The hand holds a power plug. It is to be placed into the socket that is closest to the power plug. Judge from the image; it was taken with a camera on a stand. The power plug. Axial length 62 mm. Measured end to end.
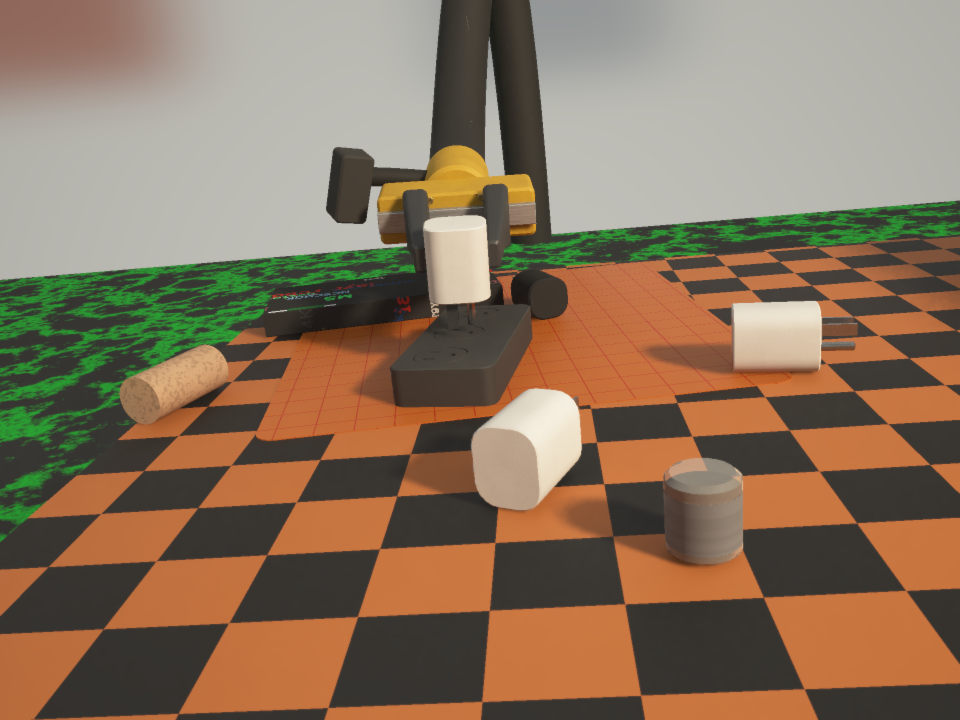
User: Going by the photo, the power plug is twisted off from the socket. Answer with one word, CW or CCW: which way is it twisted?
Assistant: CCW
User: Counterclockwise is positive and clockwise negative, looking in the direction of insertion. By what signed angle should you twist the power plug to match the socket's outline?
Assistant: -13°
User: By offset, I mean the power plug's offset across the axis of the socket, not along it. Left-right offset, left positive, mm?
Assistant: -2.5 mm
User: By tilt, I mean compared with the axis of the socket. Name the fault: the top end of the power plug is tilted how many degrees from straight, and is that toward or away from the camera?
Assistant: 7 degrees toward the camera
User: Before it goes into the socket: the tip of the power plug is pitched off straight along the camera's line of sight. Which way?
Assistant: Away from the lens
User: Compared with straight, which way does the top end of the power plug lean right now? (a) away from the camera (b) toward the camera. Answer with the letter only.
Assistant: b
